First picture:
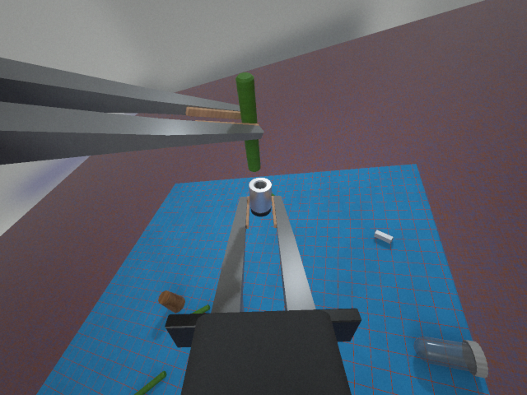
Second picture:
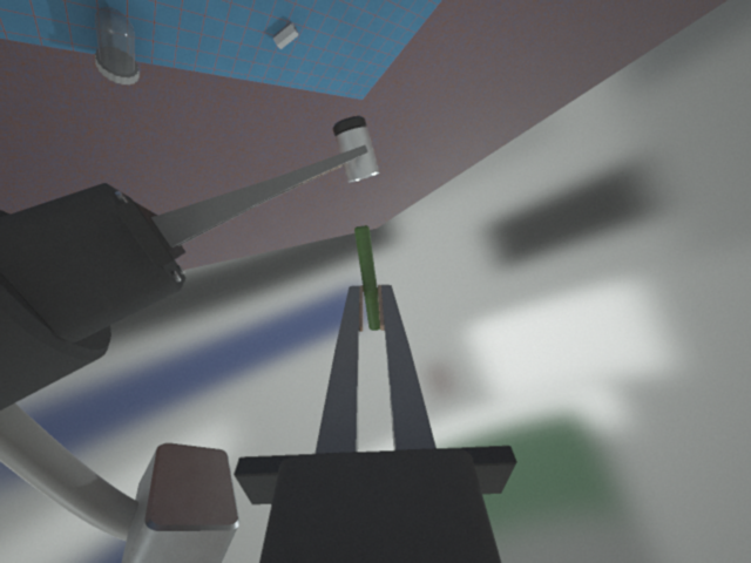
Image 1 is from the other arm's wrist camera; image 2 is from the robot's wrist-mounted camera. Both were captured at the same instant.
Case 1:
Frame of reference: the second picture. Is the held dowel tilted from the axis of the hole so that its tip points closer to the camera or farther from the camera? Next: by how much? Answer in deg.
Farther, 7 degrees

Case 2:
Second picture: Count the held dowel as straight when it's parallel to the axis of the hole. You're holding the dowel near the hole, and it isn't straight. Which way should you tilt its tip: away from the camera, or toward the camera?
toward

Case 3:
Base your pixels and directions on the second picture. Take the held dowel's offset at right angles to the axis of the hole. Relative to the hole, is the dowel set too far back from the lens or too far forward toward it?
Too far forward toward the lens, 9 mm.

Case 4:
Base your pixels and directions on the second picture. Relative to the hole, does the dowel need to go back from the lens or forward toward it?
Back from the lens, 9 mm.

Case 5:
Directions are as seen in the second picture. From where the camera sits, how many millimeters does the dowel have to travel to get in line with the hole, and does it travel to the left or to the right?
10 mm, to the right

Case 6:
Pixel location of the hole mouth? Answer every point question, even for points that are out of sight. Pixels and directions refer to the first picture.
(260, 184)

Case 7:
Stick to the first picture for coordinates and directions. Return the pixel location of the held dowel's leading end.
(254, 168)

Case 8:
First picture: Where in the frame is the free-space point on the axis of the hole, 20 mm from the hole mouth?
(259, 165)

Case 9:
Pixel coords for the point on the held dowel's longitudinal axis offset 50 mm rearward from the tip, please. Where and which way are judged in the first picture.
(247, 104)

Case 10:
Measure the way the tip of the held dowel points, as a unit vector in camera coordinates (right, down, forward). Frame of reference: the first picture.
[0.04, 0.58, 0.81]

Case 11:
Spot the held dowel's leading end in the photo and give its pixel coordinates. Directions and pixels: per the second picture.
(361, 226)

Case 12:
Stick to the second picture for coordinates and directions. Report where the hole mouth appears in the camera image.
(363, 177)

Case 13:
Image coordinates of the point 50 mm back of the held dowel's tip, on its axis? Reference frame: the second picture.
(372, 306)

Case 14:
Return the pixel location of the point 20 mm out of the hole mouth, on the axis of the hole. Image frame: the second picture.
(373, 210)

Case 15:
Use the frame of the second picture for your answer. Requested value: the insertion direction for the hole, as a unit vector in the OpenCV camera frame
[-0.28, -0.92, -0.28]

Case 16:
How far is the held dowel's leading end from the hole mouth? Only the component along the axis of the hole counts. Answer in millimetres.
26 mm

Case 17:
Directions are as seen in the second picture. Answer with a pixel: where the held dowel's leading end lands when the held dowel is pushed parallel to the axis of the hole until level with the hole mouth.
(348, 181)

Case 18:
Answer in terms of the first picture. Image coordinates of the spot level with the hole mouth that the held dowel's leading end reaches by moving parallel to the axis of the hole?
(255, 194)

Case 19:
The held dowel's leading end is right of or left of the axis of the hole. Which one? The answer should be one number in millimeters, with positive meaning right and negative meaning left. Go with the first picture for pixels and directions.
-4

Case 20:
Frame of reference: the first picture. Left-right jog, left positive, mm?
-4 mm
